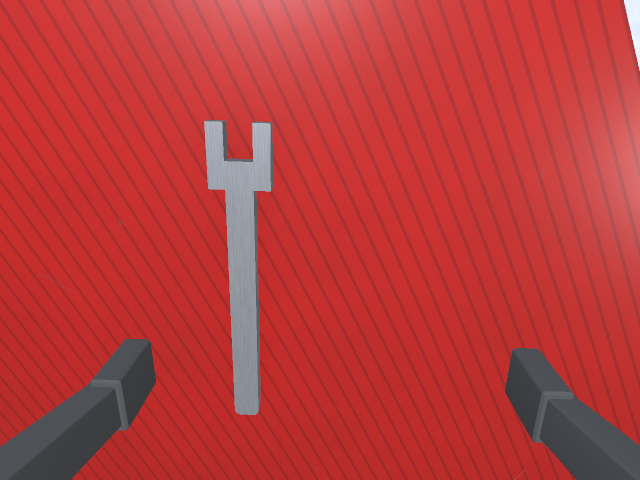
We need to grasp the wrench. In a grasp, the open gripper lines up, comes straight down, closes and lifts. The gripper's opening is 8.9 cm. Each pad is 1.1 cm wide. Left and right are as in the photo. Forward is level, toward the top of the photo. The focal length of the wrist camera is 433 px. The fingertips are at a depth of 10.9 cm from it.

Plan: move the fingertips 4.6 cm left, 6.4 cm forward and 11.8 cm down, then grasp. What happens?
The fingers miss it, and close on air.

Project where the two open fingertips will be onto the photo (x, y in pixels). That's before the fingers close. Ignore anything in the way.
(137, 92) and (328, 93)

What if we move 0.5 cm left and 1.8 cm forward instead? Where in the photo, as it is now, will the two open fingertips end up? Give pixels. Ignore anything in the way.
(122, 298) and (494, 306)

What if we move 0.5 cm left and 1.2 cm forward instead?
(129, 319) and (495, 327)

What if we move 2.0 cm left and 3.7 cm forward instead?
(45, 219) and (439, 226)

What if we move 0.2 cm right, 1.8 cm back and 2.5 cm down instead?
(197, 362) and (475, 369)

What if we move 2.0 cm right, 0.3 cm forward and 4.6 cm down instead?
(260, 276) and (517, 281)

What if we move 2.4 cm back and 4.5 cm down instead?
(209, 344) and (451, 349)
